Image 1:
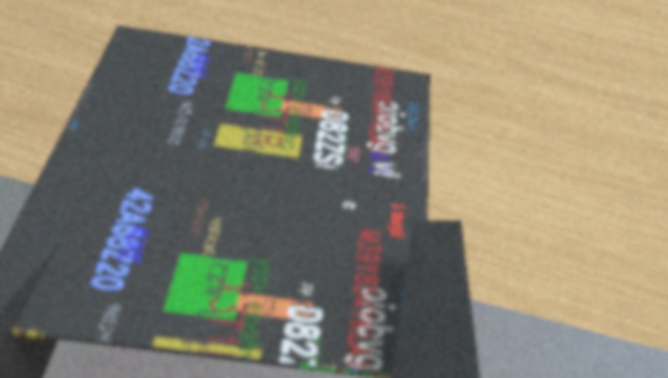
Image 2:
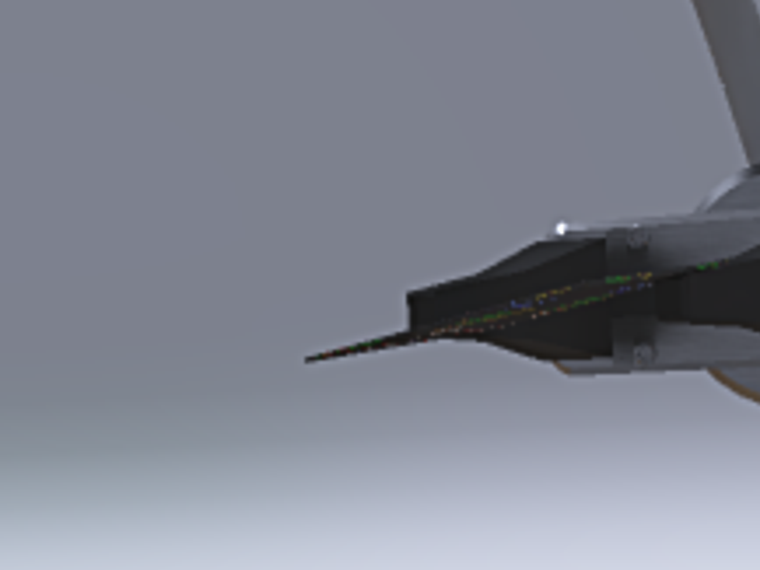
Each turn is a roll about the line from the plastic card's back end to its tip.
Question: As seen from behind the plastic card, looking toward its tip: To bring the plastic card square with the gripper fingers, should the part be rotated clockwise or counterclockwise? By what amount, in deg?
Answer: 11 deg counterclockwise
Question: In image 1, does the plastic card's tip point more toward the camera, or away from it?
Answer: away
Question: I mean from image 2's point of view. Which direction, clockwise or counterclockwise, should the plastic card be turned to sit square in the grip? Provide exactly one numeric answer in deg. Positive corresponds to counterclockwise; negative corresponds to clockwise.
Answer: -11
